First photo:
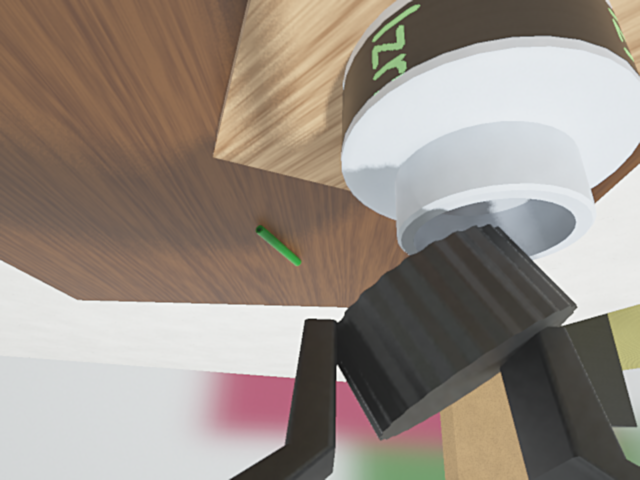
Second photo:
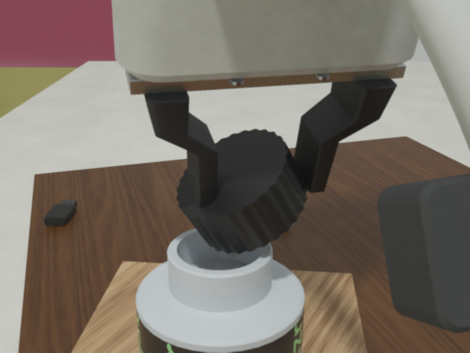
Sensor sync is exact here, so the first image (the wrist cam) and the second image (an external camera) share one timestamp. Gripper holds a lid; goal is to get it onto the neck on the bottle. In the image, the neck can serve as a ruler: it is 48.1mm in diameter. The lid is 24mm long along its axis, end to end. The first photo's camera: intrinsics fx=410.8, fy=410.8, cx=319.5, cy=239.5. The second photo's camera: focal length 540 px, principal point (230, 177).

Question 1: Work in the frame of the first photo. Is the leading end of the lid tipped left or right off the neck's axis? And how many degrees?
Left, 32°

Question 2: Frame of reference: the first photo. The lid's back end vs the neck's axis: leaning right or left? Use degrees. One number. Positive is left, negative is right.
-32

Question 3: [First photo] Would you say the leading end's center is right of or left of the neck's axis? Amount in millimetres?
Left, 19.9 mm

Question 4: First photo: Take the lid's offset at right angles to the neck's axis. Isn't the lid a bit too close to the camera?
No
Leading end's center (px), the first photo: (417, 298)
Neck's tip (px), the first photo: (490, 236)
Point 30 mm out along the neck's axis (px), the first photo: (507, 353)
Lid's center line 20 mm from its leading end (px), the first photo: (466, 362)
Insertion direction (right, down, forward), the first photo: [0.04, -0.90, 0.43]
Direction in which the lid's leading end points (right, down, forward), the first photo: [-0.47, -0.71, 0.52]
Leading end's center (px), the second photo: (252, 206)
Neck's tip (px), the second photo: (219, 247)
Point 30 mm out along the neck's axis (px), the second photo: (219, 186)
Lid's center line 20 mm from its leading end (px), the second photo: (233, 177)
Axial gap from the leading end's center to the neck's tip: 14.7 mm
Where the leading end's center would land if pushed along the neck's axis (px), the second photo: (252, 234)
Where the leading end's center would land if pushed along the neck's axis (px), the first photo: (414, 247)
